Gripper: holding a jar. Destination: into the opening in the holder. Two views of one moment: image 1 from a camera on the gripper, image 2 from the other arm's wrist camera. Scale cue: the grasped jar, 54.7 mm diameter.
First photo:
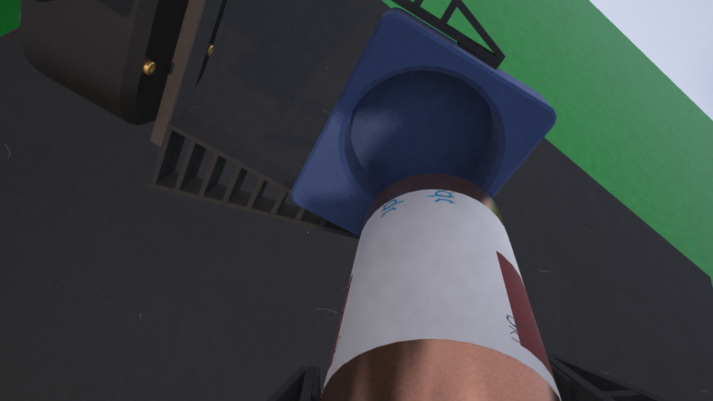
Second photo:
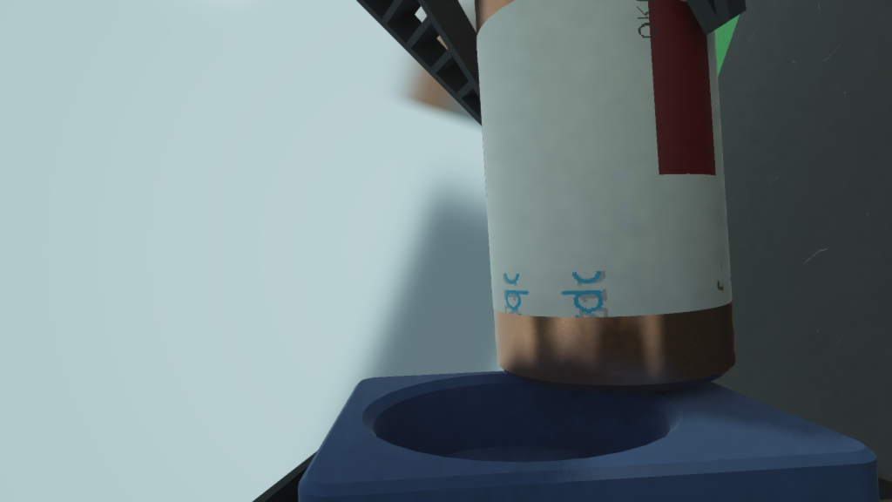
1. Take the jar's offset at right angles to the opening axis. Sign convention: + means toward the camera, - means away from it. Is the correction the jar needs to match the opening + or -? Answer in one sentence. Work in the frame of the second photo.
The correction is +.
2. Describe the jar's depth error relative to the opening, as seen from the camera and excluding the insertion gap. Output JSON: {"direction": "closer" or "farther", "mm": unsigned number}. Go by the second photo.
{"direction": "farther", "mm": 28.7}
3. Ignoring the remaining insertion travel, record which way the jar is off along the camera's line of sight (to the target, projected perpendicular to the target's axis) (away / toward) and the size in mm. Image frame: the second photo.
Away, 28.7 mm
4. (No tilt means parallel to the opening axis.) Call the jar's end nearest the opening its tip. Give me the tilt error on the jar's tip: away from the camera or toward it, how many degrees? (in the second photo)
Away from the camera, 2°
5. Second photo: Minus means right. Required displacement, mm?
20.3 mm
